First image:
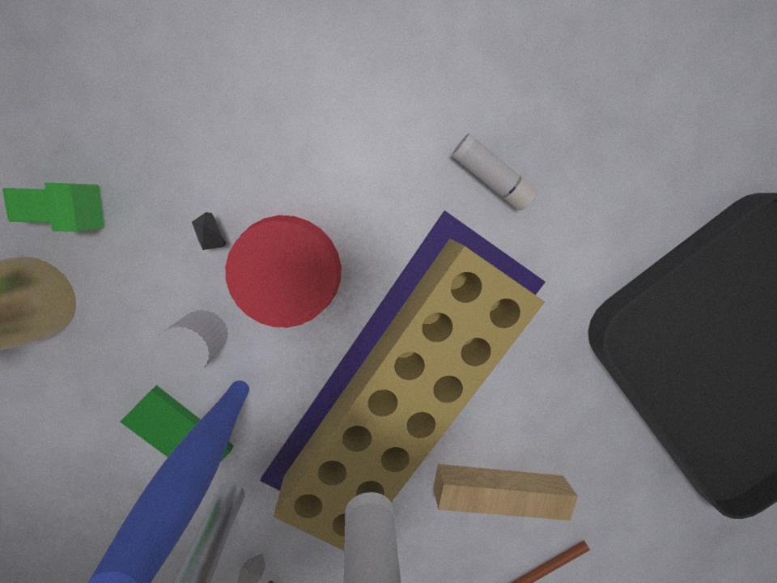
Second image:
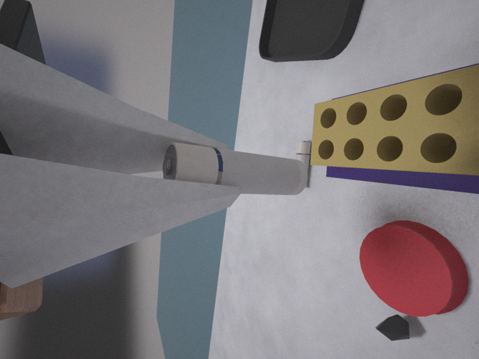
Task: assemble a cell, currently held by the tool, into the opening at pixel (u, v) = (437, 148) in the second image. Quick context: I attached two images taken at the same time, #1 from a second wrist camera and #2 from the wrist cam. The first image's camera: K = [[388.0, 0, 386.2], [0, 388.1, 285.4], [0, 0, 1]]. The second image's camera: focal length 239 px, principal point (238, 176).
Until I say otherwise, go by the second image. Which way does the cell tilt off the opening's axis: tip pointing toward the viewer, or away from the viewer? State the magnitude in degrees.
Away, 4°
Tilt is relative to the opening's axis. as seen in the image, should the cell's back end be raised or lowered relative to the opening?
it should be lowered.
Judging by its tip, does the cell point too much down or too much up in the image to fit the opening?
down
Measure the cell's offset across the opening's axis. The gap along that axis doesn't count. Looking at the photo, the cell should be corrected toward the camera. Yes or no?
Yes
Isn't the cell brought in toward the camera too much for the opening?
No
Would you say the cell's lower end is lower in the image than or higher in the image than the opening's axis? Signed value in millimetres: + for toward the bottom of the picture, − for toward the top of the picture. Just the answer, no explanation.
17.0
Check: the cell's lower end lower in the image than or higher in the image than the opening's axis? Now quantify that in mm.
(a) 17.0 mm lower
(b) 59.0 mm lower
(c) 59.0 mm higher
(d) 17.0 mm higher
a
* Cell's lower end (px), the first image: (369, 509)
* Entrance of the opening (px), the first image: (382, 403)
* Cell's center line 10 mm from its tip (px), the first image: (370, 541)
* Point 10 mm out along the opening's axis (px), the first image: (383, 413)
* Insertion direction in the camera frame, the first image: [-0.06, -0.23, 0.97]
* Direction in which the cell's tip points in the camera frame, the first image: [-0.08, -0.32, 0.94]
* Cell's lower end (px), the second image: (294, 177)
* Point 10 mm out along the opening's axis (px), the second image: (427, 146)
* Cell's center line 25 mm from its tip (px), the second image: (241, 172)
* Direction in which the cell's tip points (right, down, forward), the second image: [0.85, 0.06, 0.53]
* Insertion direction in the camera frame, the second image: [0.88, 0.00, 0.47]
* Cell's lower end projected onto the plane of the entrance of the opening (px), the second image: (415, 177)
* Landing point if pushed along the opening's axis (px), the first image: (365, 374)
